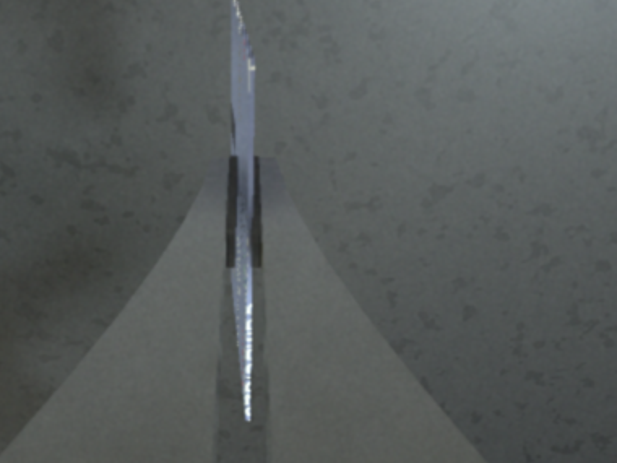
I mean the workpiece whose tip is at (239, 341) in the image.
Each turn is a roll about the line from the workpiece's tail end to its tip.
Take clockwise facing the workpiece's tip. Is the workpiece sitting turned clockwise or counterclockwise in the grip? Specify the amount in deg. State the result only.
5° clockwise
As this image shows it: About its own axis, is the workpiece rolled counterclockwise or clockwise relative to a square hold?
counterclockwise
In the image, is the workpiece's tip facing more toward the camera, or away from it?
away
